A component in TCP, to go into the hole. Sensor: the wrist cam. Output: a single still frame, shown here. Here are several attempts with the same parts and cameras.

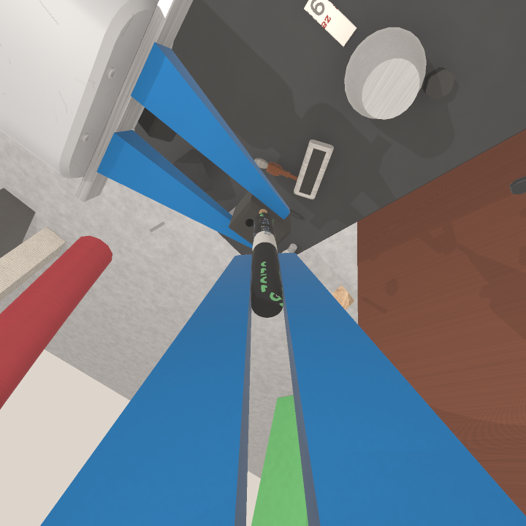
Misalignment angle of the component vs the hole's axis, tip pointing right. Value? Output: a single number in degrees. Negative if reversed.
-3
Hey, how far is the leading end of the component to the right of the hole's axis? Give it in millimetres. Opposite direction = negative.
6.1
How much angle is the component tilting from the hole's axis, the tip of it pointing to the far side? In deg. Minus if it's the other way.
5
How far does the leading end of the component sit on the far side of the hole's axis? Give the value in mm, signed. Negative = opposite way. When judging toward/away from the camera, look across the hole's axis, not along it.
-9.1
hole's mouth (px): (249, 223)
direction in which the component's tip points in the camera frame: [0.01, -0.49, 0.87]

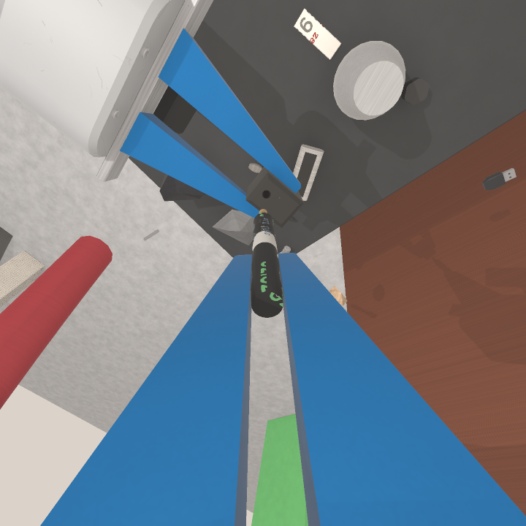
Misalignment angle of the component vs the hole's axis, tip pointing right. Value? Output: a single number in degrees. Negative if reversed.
0
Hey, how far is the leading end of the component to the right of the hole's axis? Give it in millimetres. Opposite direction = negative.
-2.5
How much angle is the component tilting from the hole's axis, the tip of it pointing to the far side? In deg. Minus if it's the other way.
0
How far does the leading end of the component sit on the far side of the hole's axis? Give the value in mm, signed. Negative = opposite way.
2.8
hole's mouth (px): (266, 194)
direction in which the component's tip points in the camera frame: [0.01, -0.49, 0.87]

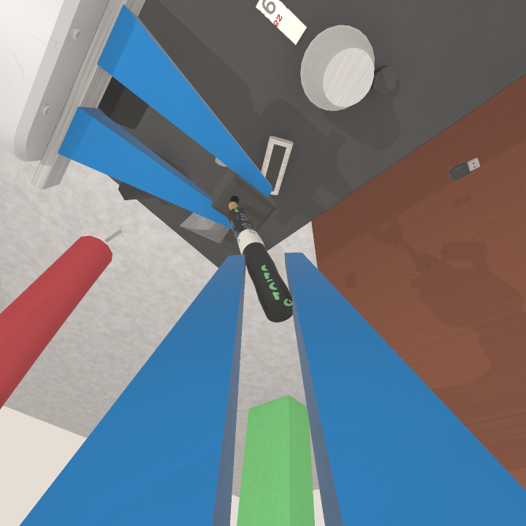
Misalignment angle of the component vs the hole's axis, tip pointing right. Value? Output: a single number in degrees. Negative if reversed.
-8
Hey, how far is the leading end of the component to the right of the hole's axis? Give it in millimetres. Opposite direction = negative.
-1.3
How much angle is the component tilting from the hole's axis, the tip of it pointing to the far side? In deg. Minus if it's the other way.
-3
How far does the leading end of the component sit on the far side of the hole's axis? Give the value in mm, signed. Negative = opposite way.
0.2
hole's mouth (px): (234, 200)
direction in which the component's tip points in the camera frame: [-0.23, -0.55, 0.80]

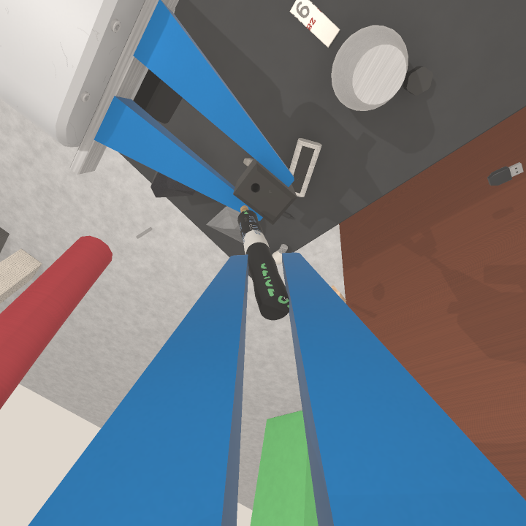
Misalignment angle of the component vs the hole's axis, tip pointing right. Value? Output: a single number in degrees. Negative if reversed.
-9
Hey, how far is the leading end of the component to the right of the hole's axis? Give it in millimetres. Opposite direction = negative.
-4.9
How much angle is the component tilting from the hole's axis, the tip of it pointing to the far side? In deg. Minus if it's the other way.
-1
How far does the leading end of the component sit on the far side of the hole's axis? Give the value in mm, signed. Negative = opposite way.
8.7
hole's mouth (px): (255, 187)
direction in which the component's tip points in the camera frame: [-0.14, -0.52, 0.84]

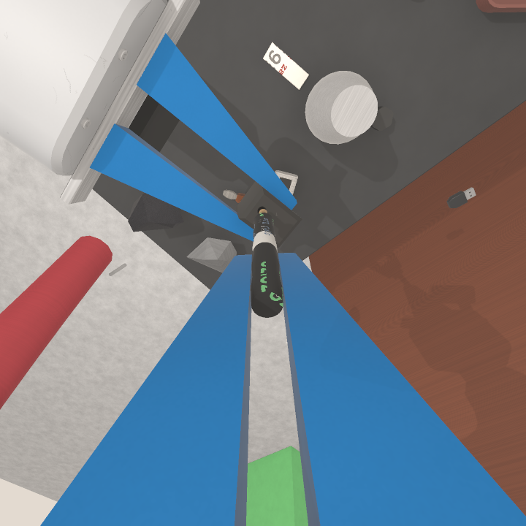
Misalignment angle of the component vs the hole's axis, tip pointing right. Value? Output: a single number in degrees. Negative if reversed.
7
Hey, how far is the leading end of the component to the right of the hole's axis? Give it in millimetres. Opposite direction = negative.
-0.1
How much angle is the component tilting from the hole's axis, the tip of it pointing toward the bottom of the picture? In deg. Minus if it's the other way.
-6
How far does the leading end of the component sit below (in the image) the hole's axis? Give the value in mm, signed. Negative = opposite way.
-0.1
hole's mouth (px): (262, 211)
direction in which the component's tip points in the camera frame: [0.01, -0.49, 0.87]

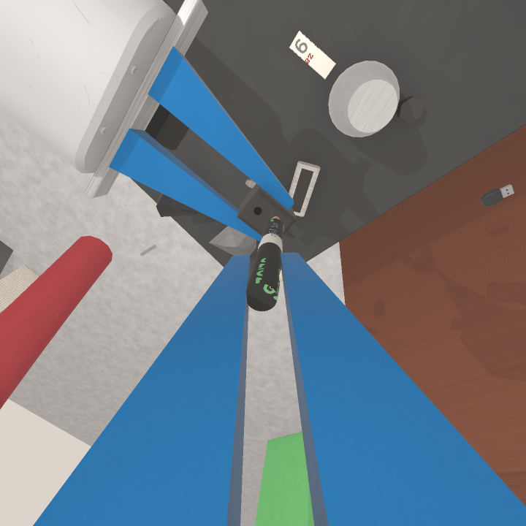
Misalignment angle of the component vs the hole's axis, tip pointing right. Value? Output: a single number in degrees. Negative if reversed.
6
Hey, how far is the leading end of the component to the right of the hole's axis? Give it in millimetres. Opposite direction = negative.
9.7
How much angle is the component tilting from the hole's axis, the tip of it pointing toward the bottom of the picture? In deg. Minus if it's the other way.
2
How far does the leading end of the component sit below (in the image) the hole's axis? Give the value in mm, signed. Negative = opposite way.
0.5
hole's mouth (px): (257, 211)
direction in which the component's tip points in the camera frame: [0.11, -0.41, 0.90]

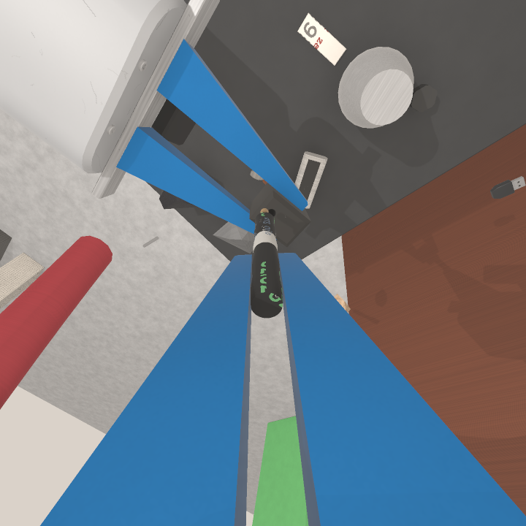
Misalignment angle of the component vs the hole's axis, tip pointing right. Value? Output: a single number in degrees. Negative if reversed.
1
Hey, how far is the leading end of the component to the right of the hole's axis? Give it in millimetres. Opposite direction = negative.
-3.7
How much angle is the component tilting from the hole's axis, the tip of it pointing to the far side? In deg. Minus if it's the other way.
0
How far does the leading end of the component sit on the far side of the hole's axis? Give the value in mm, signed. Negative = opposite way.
-4.7
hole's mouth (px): (271, 213)
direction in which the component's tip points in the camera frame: [0.02, -0.49, 0.87]

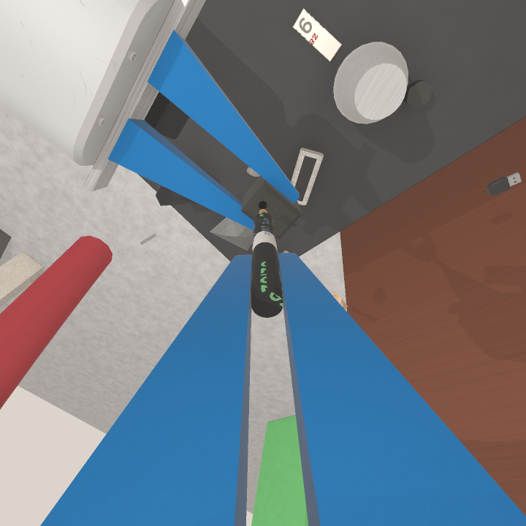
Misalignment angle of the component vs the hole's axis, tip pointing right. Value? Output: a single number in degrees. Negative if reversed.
0
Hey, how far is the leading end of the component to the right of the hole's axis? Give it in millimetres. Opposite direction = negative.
0.0
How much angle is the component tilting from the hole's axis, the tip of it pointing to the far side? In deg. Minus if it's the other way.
0
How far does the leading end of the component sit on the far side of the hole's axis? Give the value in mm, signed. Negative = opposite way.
0.0
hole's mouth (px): (262, 205)
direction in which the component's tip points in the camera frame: [0.01, -0.49, 0.87]
